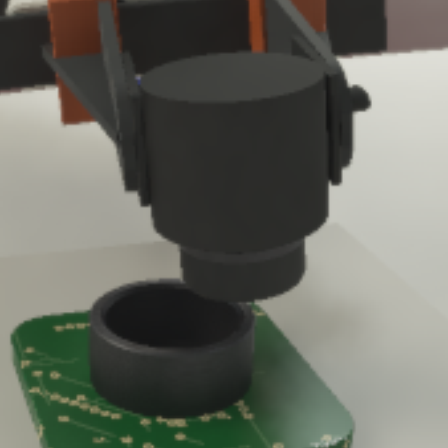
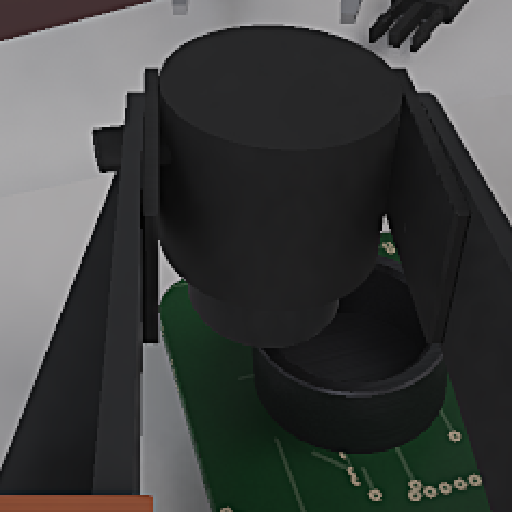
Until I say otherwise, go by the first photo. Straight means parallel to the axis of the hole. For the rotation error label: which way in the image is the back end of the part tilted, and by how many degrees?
Left, 5.8°

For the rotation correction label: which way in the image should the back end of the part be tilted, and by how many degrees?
Right, 5.8°

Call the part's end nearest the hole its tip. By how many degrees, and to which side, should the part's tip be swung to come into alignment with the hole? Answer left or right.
5.8 degrees, left

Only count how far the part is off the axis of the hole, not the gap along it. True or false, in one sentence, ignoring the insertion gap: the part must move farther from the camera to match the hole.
False, it must not move farther from the camera.

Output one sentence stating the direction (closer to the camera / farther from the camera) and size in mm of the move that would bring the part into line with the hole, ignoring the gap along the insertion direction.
Move it 3.4 mm closer to the camera.

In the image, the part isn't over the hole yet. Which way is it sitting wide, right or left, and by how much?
Right, 14.0 mm
